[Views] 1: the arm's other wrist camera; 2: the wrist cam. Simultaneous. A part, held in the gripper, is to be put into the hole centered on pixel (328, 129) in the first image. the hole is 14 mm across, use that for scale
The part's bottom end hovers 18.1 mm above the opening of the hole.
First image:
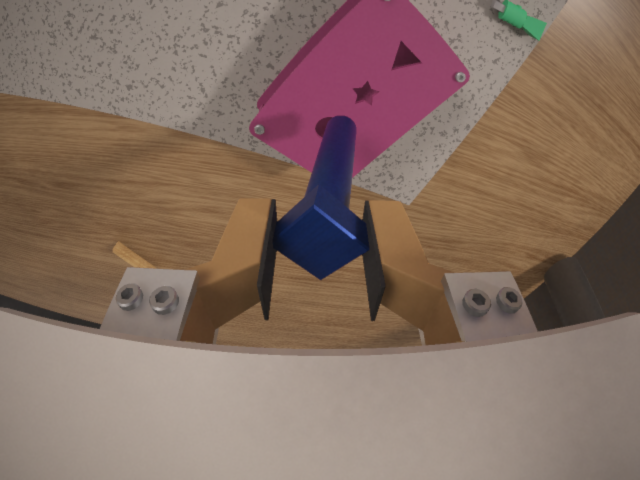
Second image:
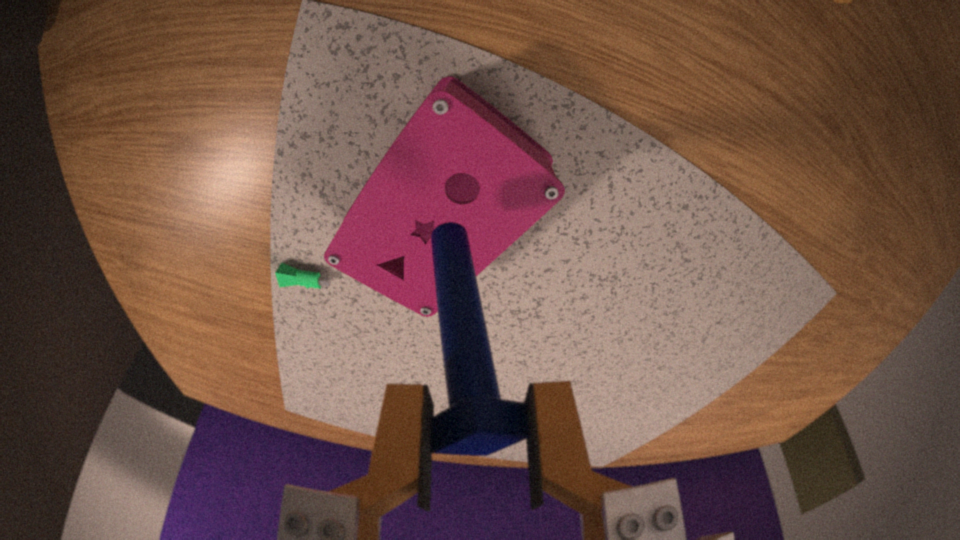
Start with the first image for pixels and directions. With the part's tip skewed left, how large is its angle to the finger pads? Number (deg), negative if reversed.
-8
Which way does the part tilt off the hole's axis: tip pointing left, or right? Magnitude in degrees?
Right, 9°
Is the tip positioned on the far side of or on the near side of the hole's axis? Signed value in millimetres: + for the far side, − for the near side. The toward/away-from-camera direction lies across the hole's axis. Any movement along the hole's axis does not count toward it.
-9.0
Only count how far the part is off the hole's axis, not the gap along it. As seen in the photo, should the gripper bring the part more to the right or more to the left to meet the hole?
It should bring it more to the left.
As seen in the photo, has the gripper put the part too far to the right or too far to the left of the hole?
It has put it too far to the right.
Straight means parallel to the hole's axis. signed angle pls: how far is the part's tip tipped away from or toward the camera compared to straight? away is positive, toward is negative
+8°
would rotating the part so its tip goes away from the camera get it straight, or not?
no
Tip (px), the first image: (341, 129)
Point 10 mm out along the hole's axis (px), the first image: (330, 138)
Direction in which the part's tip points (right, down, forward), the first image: [0.13, -0.68, 0.72]
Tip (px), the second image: (449, 236)
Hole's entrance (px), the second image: (462, 189)
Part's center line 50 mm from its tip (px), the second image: (467, 358)
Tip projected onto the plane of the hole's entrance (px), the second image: (453, 210)
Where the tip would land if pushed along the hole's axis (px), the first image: (337, 111)
